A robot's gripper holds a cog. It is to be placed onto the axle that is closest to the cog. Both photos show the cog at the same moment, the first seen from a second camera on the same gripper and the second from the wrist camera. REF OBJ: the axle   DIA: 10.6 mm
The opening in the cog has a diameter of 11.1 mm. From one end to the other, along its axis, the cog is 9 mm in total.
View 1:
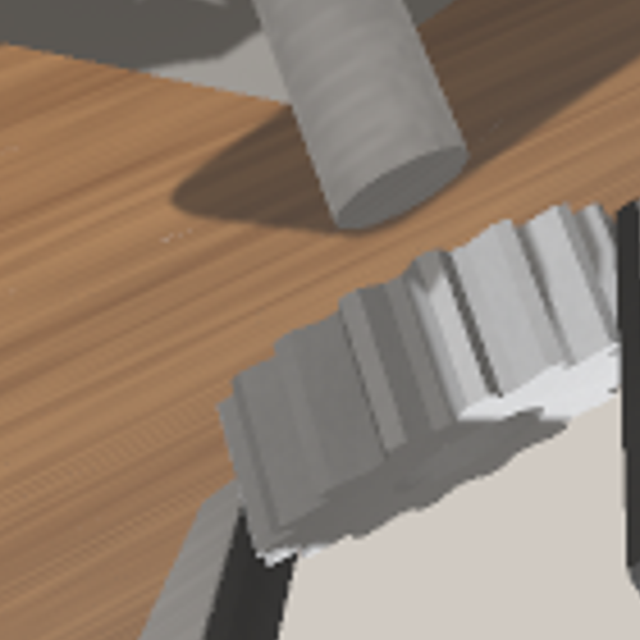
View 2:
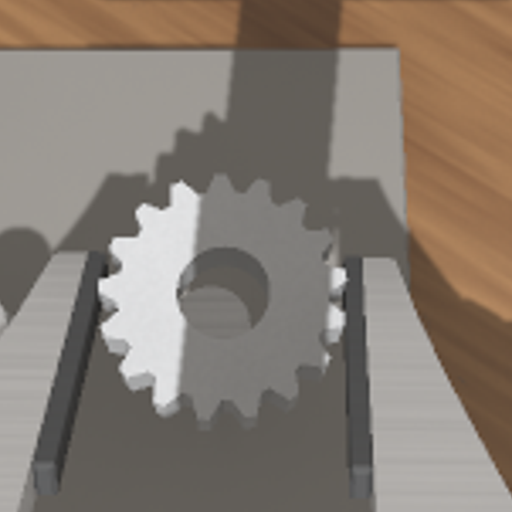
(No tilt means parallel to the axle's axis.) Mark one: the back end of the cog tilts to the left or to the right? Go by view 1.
left
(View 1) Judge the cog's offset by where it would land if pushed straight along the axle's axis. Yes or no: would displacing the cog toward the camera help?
Yes
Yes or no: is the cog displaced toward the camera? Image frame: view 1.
No
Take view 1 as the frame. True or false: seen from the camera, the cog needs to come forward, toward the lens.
True
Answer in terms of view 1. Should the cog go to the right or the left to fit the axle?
It should go to the right.
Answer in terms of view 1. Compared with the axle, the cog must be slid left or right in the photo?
Right
